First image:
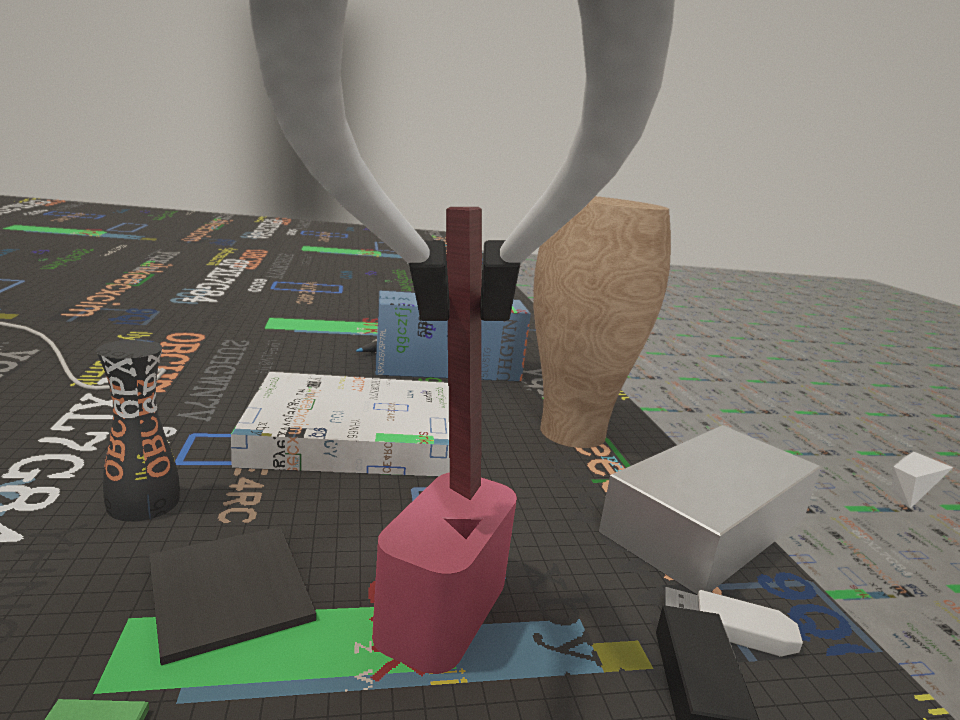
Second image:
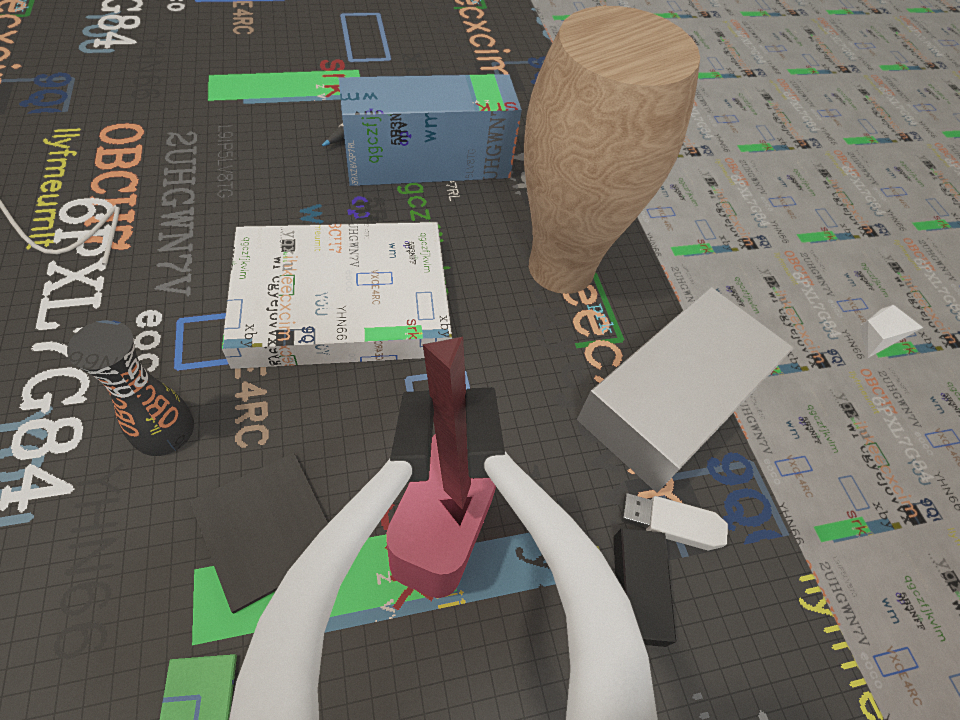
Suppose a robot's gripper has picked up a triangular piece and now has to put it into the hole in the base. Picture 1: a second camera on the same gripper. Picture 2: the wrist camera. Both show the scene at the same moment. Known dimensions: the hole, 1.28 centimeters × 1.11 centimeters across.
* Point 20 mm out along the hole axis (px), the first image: (470, 470)
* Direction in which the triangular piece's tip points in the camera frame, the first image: [0.00, 0.96, 0.29]
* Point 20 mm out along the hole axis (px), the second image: (461, 487)

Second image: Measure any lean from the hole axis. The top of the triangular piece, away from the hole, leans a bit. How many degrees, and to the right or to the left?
6° to the left

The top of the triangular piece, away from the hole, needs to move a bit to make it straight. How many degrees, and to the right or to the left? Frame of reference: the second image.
6° to the right
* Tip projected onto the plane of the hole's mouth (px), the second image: (457, 506)
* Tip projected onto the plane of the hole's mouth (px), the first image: (463, 524)
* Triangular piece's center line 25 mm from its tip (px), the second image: (456, 464)
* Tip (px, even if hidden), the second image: (459, 495)
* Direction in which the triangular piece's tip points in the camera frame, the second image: [0.01, 0.59, 0.81]
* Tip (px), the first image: (467, 493)
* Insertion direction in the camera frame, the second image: [-0.09, 0.55, 0.83]
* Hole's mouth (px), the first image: (463, 524)
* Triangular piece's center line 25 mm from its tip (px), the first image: (466, 420)

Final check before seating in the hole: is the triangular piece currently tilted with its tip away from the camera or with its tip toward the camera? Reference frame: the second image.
It is tilted with its tip 2° toward the camera.

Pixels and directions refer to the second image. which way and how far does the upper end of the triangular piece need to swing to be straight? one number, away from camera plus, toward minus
-2°
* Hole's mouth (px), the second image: (457, 507)
